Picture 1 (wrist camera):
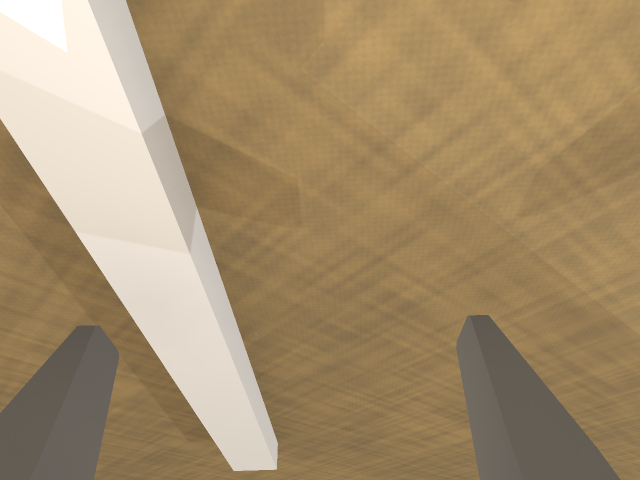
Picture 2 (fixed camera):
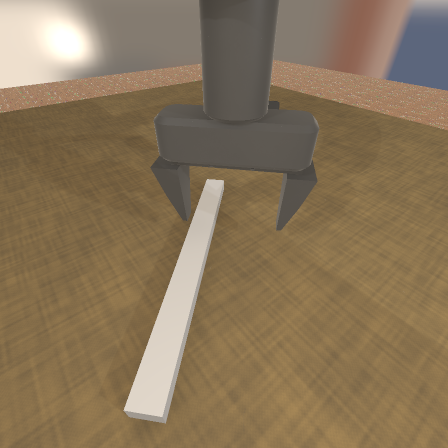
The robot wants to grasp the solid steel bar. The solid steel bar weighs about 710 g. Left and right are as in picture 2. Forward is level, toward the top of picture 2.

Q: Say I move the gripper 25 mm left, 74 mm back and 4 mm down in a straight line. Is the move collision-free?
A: Yes
